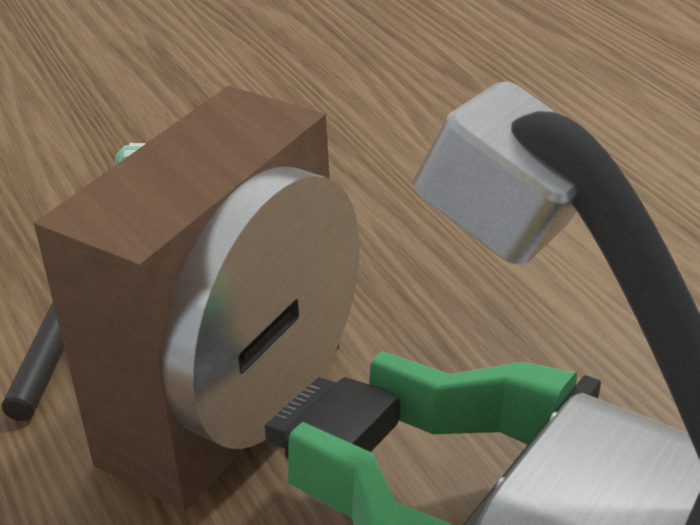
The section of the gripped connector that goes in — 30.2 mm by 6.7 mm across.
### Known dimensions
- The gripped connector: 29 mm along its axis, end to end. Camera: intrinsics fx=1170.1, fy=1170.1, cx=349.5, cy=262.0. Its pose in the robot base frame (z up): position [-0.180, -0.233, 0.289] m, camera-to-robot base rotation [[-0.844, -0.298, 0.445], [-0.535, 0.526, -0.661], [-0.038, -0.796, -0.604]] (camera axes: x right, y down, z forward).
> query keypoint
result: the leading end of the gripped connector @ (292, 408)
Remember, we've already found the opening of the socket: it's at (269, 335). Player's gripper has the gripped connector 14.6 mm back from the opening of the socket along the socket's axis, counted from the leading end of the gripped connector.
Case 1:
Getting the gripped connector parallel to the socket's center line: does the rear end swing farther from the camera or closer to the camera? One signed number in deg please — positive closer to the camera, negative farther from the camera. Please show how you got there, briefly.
Leading end at (292, 408)
20 mm back along its center line: (348, 426)
If it were straight, that would be at (347, 432)
The difference has a component of 1.3 px closer to the camera
At about 1.34 px/mm, that's 1.3 / 1.34 = 1.0 mm
Its rear end leans asin(1.0 / 20) = 3° that way, so its leading end points farther from the camera
Answer: -3
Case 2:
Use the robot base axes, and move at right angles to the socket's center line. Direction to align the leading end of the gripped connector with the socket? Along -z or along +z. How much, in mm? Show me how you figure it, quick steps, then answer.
Move down in the image ≈ -18.1 mm, along [0.00, 0.76, -0.65]
Move farther from the camera ≈ -5.2 mm, along [0.00, -0.65, -0.76]
z: -18.1 × -0.65 + -5.2 × -0.76 = 15.7 mm
Answer: +z, 15.7 mm
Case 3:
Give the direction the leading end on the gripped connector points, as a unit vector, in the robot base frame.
[1.00, 0.03, -0.09]
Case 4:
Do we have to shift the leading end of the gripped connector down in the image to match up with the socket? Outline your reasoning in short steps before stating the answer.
Leading end at (292, 408), socket at (269, 335)
Gap along the axis ≈ 14.6 mm
Pushed straight in, it lands at (254, 392)
Its miss has a component of 58.1 px down in the image
Scale that way ≈ 3.22 px/mm
Offset = 58.1 / 3.22 = 18.0 mm
Answer: No
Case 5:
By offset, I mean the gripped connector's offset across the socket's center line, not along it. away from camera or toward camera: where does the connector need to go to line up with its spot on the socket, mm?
toward camera, 5.2 mm
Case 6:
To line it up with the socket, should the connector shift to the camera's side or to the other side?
the camera's side
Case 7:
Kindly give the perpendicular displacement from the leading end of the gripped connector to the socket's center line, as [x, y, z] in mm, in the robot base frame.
[0.0, -10.3, 15.7]
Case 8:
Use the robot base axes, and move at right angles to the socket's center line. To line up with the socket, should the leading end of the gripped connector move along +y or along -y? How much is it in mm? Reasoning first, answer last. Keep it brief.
Move down in the image ≈ -18.1 mm, along [0.00, 0.76, -0.65]
Move farther from the camera ≈ -5.2 mm, along [0.00, -0.65, -0.76]
y: -18.1 × 0.76 + -5.2 × -0.65 = -10.4 mm
Answer: -y, 10.4 mm
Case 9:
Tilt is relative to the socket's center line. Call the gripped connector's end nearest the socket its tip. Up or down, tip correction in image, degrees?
Up 5°
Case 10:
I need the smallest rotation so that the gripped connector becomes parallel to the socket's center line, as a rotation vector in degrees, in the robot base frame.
[0, -5, -2]
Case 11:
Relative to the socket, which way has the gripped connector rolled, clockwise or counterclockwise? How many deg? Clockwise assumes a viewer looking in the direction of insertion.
Clockwise, 8 degrees
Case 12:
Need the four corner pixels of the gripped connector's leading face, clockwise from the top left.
(263, 424), (318, 376), (319, 393), (265, 443)
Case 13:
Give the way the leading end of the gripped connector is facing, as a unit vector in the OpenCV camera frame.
[-0.85, -0.21, 0.48]
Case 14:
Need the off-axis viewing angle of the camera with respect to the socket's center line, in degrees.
61 degrees
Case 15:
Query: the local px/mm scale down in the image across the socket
3.2
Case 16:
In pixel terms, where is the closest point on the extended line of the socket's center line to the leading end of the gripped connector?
(308, 351)
